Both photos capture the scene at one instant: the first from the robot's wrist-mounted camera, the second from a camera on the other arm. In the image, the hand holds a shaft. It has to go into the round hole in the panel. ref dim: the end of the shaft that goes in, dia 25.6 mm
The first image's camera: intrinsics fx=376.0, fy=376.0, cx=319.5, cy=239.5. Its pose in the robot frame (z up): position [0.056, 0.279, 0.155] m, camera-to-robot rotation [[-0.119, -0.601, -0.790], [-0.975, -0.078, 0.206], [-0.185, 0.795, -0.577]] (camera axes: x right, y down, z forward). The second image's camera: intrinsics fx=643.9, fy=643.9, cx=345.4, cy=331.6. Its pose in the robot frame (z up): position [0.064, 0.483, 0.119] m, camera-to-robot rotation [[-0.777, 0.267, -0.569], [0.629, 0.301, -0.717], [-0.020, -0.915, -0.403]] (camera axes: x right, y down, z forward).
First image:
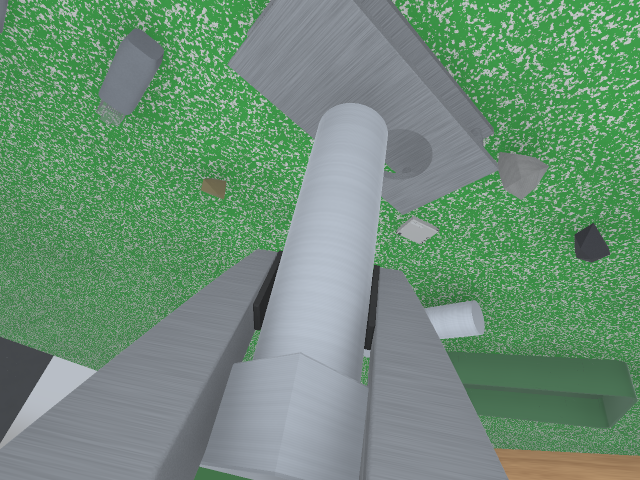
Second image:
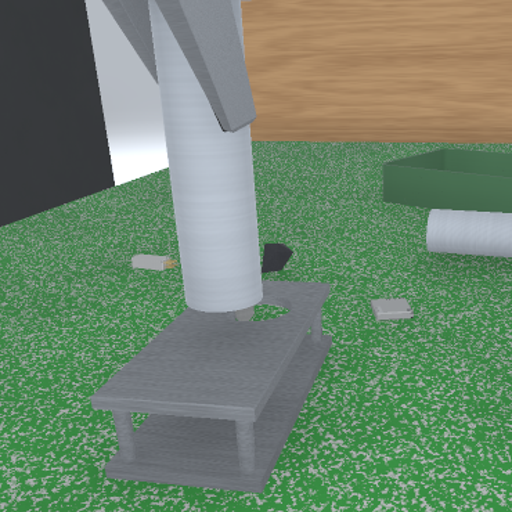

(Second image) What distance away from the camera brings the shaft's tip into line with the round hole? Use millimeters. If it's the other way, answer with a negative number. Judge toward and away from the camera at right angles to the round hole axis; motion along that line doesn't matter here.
25.2
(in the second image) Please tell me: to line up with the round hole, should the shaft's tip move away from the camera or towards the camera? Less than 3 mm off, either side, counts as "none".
away
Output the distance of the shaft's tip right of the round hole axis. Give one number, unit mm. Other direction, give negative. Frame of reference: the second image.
-11.0
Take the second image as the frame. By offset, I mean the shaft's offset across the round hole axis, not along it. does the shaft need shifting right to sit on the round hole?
yes
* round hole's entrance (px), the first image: [398, 156]
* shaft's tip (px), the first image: [352, 133]
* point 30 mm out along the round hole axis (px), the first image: [393, 209]
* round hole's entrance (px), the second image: [256, 307]
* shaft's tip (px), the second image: [224, 298]
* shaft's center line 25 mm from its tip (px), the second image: [217, 225]
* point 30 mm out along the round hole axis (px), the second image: [250, 230]
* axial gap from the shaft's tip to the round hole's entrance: 13.9 mm
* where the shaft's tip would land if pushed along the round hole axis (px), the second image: [228, 336]
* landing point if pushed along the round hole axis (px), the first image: [357, 111]
